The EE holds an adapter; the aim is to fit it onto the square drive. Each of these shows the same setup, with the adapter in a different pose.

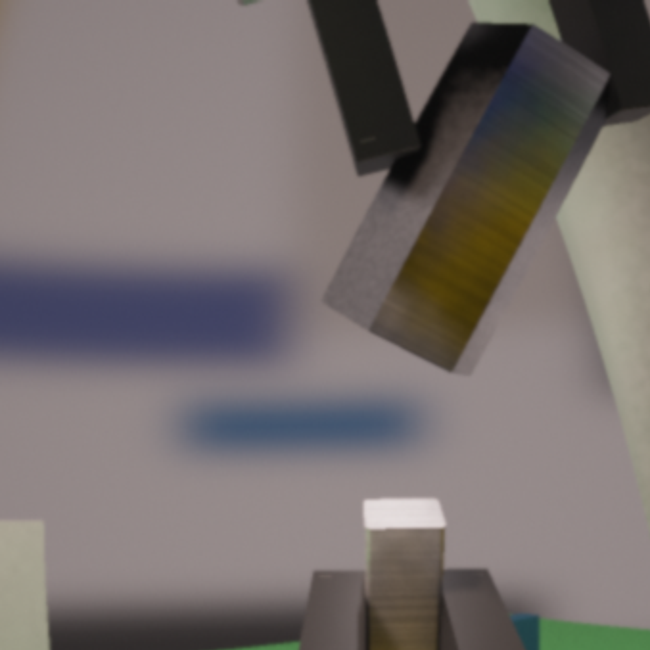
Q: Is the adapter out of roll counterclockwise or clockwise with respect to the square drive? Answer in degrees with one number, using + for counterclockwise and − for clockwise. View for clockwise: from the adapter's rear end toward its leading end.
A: 7
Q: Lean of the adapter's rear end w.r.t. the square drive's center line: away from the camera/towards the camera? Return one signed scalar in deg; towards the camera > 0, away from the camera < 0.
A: -2
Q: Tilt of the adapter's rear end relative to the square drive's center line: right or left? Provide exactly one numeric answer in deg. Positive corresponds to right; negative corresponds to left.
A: 27
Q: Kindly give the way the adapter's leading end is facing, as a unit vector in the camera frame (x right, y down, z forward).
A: [-0.46, 0.86, 0.24]

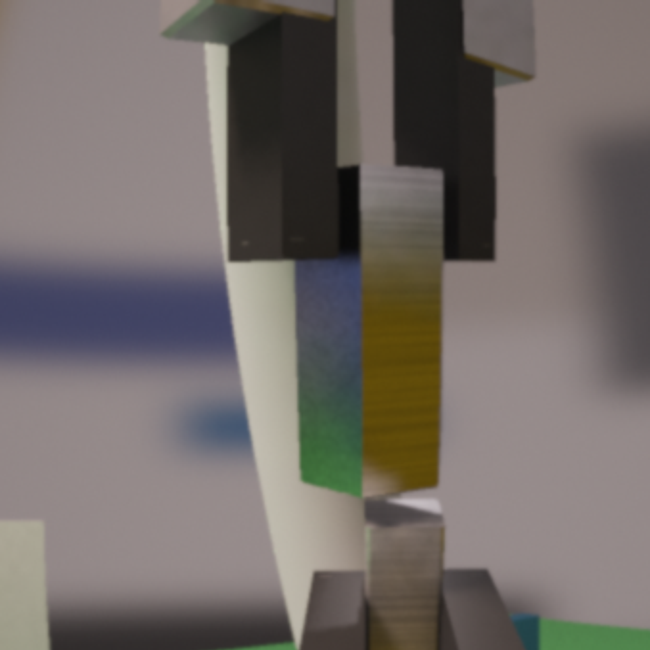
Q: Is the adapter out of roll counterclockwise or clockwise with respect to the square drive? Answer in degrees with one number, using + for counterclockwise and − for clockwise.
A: 22
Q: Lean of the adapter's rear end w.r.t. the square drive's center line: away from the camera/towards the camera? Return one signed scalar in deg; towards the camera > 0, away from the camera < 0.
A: 0
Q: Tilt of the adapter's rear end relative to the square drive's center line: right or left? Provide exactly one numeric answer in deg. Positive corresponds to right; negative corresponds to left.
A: 0
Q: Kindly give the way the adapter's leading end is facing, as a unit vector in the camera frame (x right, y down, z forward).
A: [0.01, 0.96, 0.28]

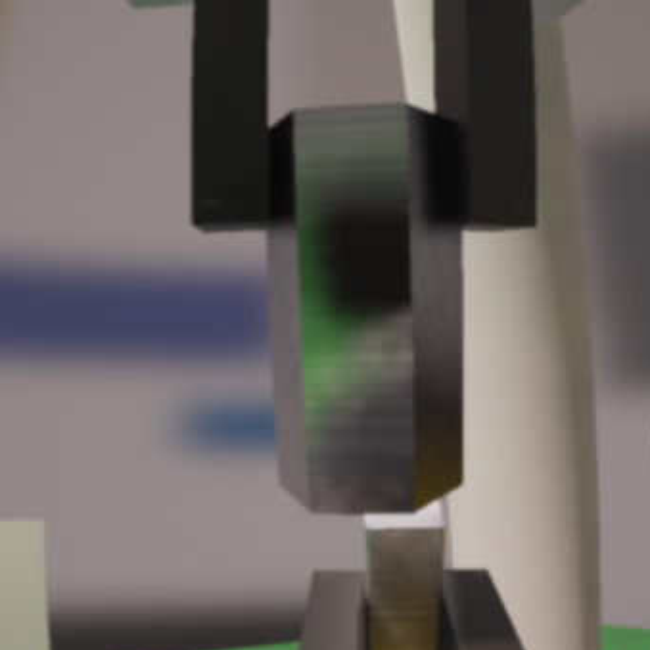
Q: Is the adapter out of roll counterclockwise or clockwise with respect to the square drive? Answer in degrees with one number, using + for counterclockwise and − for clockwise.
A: -6
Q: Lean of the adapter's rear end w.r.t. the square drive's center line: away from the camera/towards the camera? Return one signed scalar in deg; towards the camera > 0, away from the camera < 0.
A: -1
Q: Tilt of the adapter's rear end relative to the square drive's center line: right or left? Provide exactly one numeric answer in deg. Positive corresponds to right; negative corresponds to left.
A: -1
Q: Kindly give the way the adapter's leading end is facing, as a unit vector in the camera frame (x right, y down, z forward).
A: [0.03, 0.96, 0.27]

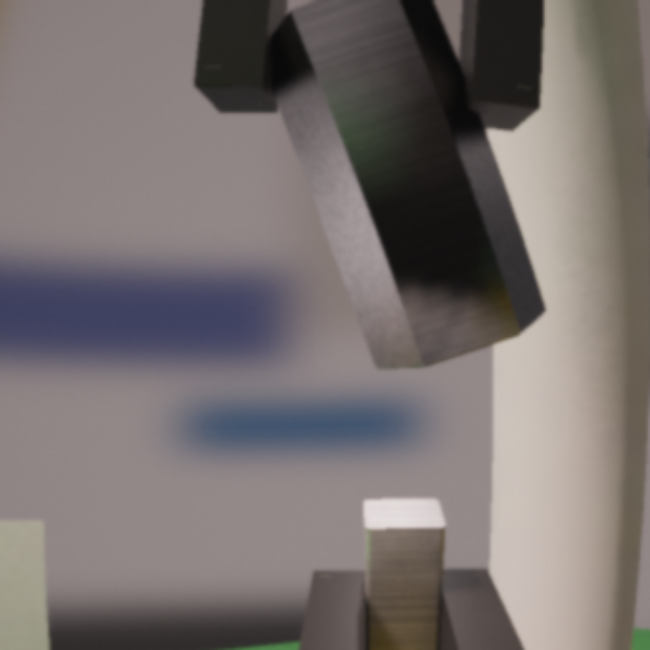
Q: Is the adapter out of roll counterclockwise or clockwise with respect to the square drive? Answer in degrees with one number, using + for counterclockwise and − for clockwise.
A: -2
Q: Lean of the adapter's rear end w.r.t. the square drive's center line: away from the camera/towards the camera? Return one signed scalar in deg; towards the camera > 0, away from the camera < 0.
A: 2
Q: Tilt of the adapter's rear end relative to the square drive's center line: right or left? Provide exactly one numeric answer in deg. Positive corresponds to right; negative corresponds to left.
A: -19
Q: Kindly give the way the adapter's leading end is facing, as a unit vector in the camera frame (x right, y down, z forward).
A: [0.34, 0.90, 0.27]

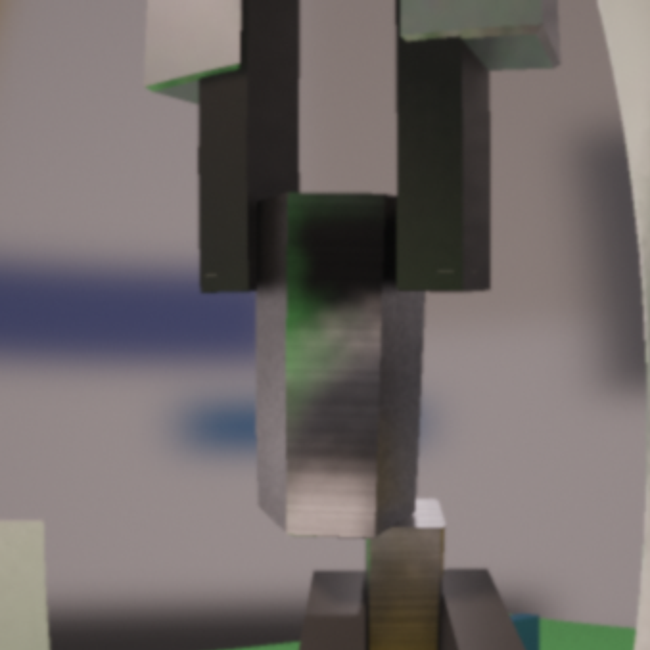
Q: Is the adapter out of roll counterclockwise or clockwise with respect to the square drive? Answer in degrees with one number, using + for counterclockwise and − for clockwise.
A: -2
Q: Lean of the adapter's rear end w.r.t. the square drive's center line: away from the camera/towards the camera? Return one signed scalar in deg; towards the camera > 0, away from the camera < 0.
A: 0
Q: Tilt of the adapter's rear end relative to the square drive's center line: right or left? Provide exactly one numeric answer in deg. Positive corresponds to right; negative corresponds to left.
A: 2
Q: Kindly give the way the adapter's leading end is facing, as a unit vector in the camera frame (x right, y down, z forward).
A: [-0.03, 0.96, 0.28]

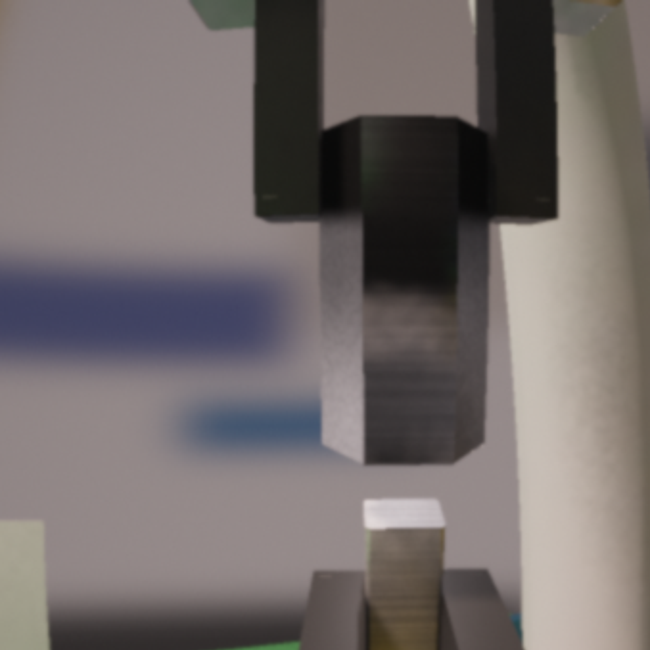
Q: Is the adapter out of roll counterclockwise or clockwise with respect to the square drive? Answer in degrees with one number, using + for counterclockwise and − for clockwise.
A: 0
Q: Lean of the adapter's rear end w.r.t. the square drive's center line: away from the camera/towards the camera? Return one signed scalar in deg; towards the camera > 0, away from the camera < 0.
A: 0
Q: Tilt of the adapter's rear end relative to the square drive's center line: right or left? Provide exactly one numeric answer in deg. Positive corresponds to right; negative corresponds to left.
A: 0
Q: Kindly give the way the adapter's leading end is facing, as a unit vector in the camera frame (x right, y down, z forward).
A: [0.01, 0.96, 0.28]

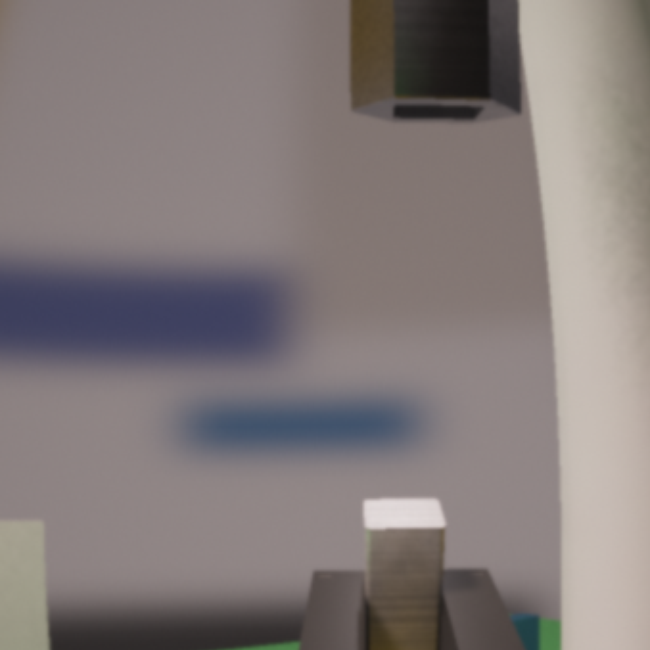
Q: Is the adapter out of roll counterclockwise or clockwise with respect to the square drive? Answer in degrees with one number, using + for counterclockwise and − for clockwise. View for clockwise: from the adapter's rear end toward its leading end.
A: -2
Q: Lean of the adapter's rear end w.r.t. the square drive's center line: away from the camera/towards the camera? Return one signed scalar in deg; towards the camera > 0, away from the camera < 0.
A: 4
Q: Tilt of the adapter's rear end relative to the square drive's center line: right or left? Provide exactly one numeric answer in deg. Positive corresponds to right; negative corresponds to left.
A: 0
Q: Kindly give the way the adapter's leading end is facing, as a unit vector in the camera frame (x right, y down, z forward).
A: [0.01, 0.94, 0.34]

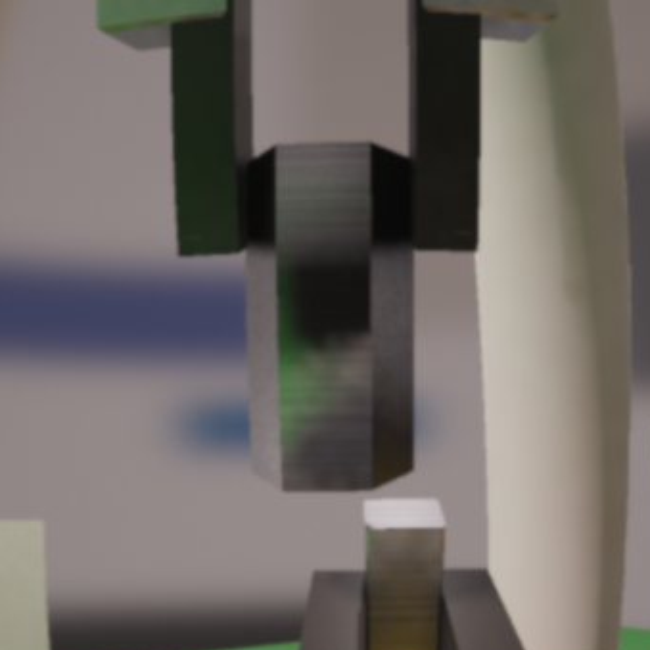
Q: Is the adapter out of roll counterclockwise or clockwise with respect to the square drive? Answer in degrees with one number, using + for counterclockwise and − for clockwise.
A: -1
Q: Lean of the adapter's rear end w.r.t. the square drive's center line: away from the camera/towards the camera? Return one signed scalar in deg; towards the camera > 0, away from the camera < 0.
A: -4
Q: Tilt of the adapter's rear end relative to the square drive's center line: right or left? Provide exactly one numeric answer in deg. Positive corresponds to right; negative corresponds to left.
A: 0
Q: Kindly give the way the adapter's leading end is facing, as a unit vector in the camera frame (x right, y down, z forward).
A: [0.01, 0.97, 0.22]
